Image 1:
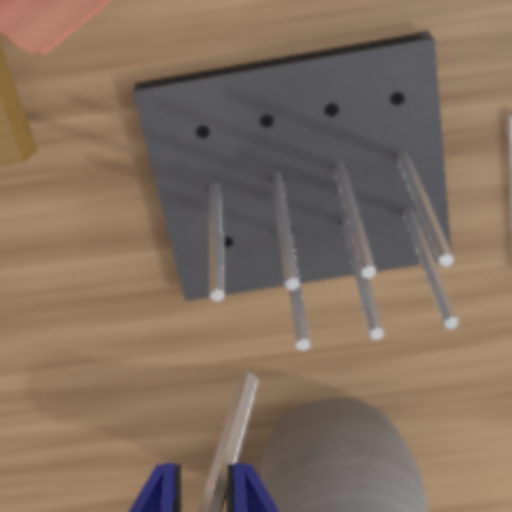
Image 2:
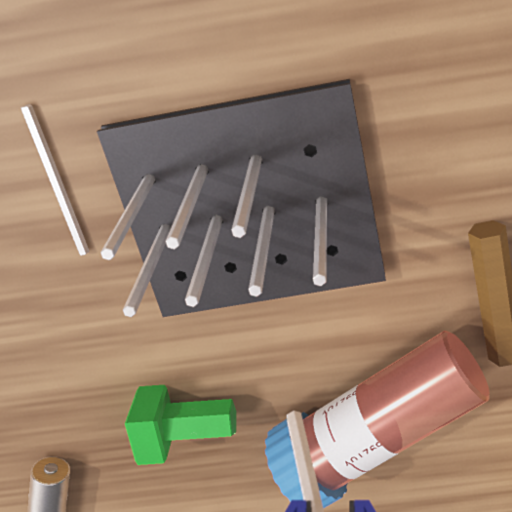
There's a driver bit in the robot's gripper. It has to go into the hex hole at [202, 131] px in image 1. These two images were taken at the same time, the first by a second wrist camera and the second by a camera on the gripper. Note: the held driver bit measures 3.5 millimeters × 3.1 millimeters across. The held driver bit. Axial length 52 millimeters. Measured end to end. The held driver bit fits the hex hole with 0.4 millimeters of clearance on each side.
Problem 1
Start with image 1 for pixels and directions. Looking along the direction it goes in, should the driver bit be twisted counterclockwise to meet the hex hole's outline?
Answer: Yes.

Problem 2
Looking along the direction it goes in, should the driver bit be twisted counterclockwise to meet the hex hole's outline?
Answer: Yes.

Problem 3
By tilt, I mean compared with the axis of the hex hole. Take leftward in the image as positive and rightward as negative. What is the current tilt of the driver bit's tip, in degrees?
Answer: -12°

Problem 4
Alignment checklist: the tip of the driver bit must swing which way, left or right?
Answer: left

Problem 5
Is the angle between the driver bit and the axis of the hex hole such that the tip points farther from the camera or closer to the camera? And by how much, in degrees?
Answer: farther, 8°

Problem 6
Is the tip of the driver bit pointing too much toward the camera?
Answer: No

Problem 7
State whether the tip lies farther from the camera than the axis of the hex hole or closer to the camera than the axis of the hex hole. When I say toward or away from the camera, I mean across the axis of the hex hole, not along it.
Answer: farther

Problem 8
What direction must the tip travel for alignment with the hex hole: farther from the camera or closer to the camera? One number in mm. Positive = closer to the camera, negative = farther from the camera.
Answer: 6.9
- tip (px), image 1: (248, 379)
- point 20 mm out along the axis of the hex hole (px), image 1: (202, 168)
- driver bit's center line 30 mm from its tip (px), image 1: (215, 495)
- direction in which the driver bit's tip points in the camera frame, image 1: [0.21, -0.32, 0.92]
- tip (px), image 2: (293, 415)
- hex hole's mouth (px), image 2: (332, 250)
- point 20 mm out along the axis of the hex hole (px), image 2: (332, 282)
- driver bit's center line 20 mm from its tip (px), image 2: (311, 493)
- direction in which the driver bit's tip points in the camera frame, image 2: [-0.21, -0.56, 0.80]
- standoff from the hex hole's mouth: 86.1 mm
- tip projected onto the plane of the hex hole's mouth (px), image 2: (305, 232)
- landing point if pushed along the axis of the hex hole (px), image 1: (234, 154)

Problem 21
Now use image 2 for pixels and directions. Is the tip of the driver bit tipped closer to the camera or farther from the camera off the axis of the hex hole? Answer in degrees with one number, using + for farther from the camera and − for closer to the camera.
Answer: -7
